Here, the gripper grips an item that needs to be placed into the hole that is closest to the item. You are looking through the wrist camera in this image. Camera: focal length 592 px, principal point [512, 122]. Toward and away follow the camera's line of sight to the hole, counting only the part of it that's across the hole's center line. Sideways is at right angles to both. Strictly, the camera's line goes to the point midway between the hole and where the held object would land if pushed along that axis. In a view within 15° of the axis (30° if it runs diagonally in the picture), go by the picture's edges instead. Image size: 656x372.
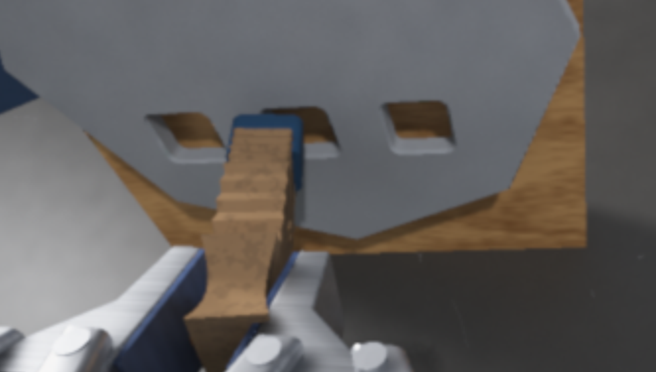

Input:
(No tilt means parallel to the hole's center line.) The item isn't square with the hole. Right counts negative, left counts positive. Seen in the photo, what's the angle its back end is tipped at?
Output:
-14°
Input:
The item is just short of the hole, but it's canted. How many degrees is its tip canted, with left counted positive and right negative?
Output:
+14°
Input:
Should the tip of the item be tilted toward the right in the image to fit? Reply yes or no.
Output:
yes
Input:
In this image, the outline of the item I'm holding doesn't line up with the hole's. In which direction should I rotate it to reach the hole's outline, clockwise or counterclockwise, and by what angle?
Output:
Counterclockwise, 17°.
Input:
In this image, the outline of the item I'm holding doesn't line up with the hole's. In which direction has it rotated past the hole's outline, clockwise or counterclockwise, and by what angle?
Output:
Clockwise, 17°.
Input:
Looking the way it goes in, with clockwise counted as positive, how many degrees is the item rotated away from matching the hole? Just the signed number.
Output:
+17
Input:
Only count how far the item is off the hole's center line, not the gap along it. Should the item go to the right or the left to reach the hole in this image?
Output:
The right
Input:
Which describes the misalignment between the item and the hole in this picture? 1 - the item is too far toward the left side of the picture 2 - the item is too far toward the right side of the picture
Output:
1
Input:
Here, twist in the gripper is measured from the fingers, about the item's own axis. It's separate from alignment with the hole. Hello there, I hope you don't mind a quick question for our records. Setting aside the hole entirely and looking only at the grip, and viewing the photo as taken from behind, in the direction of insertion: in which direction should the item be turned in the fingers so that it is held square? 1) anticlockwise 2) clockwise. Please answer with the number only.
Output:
1
